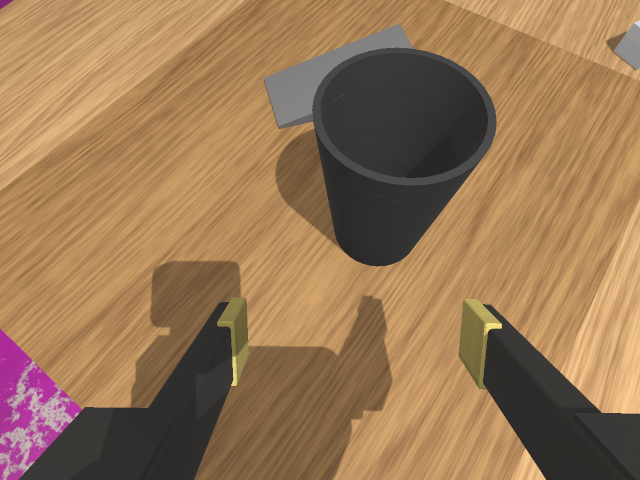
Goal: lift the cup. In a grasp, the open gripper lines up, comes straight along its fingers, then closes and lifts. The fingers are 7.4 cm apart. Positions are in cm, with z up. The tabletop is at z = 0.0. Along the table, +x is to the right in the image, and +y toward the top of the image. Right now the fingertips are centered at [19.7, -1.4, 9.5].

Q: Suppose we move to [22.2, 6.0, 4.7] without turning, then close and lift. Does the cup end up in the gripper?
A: Yes.
